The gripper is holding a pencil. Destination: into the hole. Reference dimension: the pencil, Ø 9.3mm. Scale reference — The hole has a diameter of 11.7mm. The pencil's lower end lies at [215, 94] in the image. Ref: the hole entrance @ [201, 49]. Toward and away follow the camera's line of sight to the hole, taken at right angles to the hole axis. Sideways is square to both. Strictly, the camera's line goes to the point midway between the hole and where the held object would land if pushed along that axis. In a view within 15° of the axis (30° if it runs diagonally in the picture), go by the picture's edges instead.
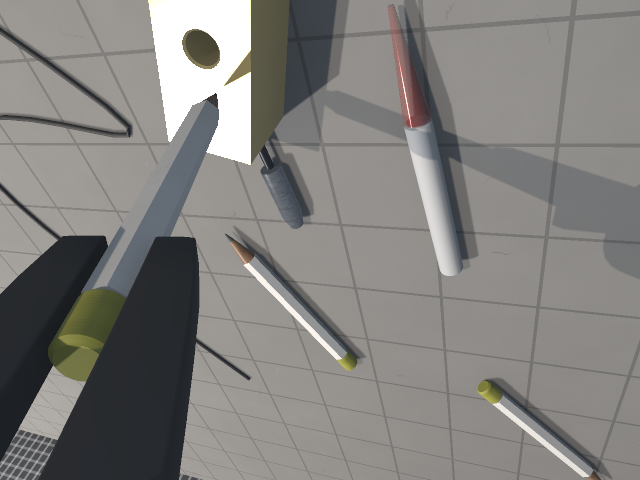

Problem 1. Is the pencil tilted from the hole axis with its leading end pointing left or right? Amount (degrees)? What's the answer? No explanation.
4° left

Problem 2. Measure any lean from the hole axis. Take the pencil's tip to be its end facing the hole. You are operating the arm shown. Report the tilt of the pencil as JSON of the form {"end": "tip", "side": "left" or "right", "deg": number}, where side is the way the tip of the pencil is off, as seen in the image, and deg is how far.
{"end": "tip", "side": "left", "deg": 4}

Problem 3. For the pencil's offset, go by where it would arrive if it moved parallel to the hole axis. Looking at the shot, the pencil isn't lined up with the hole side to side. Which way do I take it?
Left

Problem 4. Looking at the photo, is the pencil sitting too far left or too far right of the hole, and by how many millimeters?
Too far right, 12.6 mm

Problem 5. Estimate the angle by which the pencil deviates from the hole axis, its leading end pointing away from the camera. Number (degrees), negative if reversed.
21

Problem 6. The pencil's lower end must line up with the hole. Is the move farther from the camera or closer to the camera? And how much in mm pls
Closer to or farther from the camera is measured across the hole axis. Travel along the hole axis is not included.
6.6 mm closer

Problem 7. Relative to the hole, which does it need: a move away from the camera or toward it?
toward
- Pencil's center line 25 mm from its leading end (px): [202, 121]
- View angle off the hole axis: 39°
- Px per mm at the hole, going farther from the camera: 2.5
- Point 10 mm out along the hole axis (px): [186, 64]
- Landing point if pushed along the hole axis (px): [219, 90]
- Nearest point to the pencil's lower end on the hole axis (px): [197, 53]
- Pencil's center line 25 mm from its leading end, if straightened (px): [179, 135]
